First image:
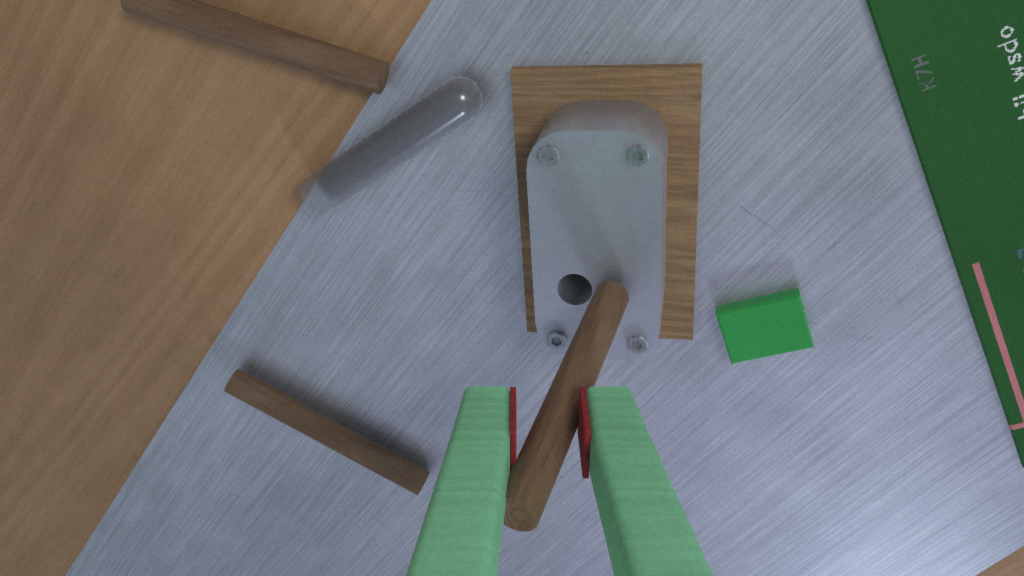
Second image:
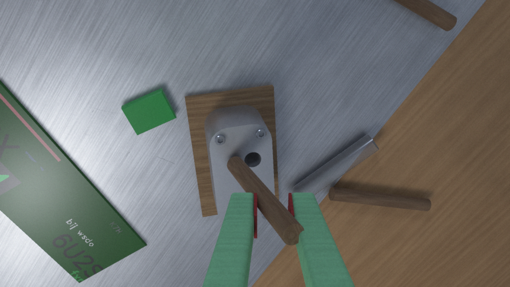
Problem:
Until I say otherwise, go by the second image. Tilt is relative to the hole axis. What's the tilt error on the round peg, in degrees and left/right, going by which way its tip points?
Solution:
9.7° left

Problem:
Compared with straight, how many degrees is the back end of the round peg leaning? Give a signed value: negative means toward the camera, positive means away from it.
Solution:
-5.1°

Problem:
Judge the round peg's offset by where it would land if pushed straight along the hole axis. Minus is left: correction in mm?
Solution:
9.0 mm

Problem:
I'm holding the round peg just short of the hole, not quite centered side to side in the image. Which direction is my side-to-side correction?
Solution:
Rightward.
